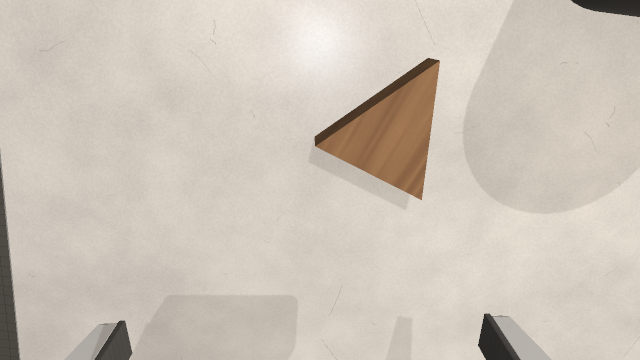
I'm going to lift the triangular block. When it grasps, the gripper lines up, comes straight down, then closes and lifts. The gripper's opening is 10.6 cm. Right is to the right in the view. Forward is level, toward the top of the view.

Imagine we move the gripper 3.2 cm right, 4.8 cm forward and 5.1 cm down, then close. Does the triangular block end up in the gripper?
Yes.

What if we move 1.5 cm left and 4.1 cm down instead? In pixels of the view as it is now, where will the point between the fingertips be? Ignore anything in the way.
(268, 258)

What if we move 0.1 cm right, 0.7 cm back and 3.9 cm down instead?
(309, 275)
